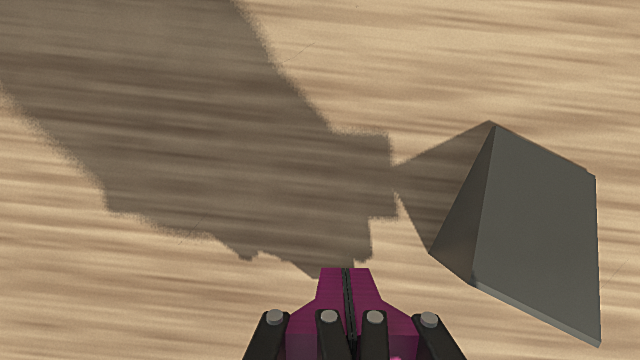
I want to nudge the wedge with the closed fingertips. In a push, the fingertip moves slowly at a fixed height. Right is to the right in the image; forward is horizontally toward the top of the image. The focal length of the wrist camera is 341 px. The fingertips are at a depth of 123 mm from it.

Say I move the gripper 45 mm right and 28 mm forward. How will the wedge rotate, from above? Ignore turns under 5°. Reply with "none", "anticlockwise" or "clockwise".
clockwise
